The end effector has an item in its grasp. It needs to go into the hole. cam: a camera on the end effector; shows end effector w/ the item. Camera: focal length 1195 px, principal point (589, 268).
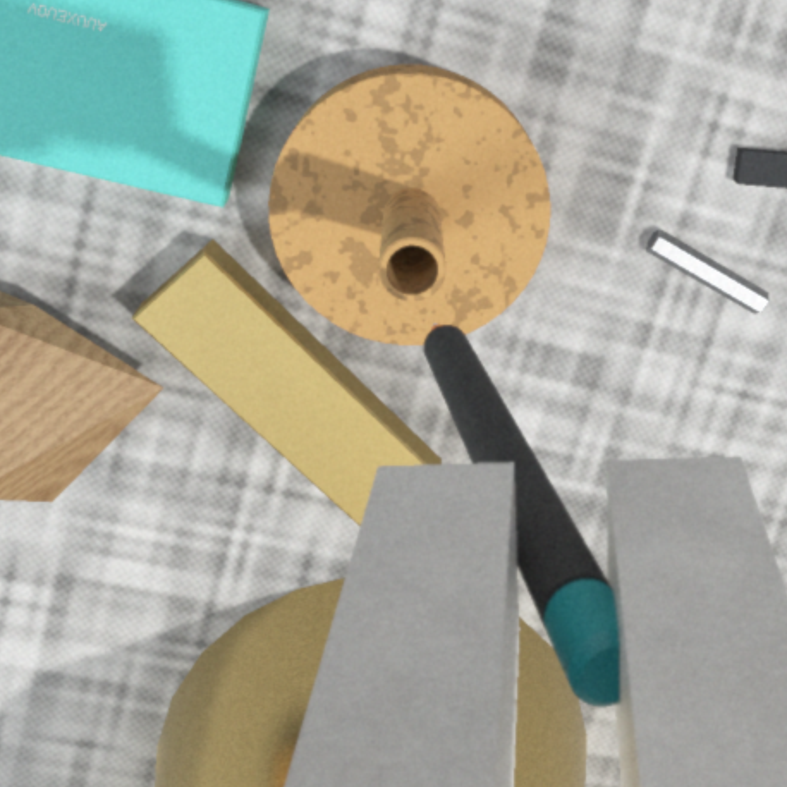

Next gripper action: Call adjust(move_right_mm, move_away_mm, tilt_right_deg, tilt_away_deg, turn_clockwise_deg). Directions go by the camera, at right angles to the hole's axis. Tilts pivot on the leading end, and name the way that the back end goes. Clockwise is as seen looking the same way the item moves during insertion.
adjust(-3.6, -7.2, -7, 2, 0)

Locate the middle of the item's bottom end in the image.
(434, 325)

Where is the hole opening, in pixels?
(412, 270)

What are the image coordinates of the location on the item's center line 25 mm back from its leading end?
(457, 368)

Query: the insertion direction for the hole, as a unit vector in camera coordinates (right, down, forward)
[-0.14, -0.27, 0.95]

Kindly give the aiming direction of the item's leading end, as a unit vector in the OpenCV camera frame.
[-0.26, -0.22, 0.94]

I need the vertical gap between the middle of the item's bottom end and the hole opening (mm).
10.0

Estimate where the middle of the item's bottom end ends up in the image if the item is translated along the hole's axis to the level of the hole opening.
(433, 307)

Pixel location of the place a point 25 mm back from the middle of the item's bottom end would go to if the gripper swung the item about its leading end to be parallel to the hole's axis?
(438, 376)
